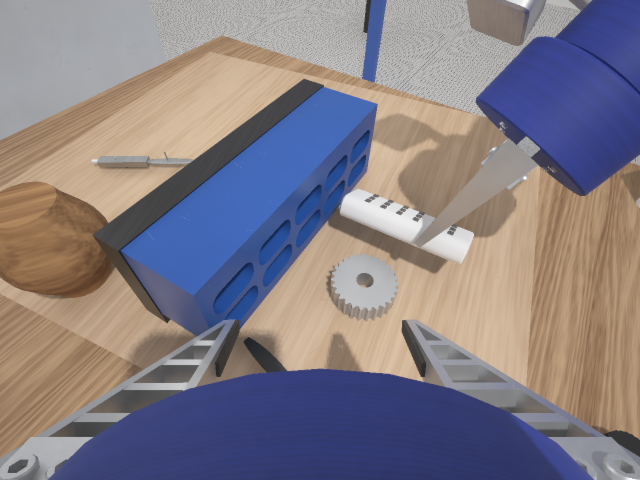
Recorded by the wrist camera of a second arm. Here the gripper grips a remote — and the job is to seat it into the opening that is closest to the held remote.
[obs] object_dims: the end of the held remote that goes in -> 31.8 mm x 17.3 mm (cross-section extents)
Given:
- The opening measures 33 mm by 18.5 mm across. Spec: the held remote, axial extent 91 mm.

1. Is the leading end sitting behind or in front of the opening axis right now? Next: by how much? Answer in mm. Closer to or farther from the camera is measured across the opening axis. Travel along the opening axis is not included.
Can't tell exactly from this view: somewhere between 6.0 mm in front and 5.0 mm behind. A closer look or another angle would help.

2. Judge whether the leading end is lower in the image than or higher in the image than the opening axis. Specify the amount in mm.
Higher, 1.4 mm

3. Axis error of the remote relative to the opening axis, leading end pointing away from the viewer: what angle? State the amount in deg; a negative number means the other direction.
+1.8

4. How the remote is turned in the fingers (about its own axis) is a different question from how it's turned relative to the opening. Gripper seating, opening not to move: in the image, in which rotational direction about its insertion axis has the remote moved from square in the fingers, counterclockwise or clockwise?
Counterclockwise

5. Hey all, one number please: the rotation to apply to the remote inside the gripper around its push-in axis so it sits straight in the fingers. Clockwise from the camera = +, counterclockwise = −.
8.7°

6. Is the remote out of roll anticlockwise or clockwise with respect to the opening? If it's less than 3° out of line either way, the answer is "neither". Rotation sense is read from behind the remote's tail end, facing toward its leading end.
Clockwise

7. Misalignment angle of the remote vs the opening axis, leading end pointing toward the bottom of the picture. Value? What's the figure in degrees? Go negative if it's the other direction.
+1.1

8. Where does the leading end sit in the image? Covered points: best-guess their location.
(348, 201)

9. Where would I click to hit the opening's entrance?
(334, 197)

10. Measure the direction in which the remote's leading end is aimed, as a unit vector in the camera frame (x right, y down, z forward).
[-0.85, -0.39, 0.34]

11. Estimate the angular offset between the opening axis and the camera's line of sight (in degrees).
71.2°

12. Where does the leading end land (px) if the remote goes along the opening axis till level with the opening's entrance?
(334, 195)

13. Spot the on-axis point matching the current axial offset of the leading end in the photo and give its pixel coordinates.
(348, 203)

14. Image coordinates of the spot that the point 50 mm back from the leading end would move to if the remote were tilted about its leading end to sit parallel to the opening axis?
(410, 227)
